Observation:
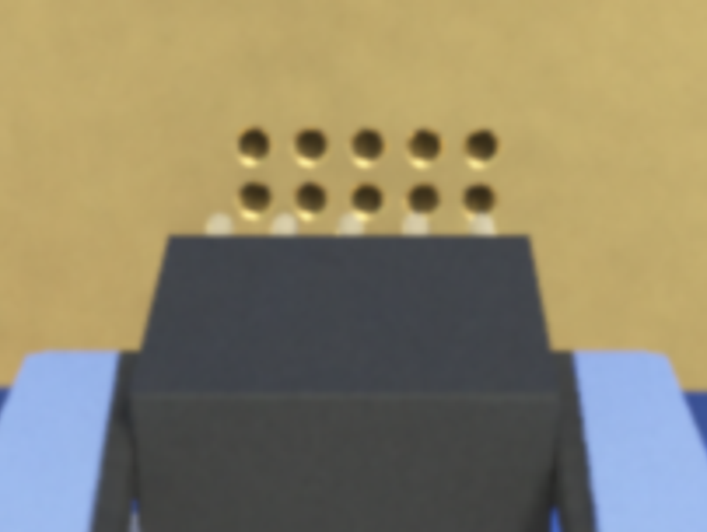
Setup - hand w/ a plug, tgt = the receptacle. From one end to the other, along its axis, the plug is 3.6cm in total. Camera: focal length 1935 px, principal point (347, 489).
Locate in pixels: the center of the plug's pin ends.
(350, 256)

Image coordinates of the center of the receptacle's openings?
(367, 173)

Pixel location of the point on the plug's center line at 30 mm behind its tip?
(345, 431)

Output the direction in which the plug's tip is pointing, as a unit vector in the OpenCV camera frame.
[0.01, -0.48, 0.87]

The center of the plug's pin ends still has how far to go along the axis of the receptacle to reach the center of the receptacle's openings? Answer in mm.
24 mm

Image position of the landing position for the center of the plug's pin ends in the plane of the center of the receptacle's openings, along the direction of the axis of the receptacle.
(352, 154)

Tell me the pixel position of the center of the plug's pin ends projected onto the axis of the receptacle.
(366, 278)

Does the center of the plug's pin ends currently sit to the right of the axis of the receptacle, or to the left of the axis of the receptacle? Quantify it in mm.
left, 1 mm

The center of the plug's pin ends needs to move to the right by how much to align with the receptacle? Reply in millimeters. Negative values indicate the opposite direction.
1

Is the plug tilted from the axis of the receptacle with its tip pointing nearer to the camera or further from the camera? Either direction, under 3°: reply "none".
none

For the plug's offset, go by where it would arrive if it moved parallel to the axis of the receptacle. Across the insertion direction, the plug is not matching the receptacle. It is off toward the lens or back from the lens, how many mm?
Toward the lens, 2 mm.
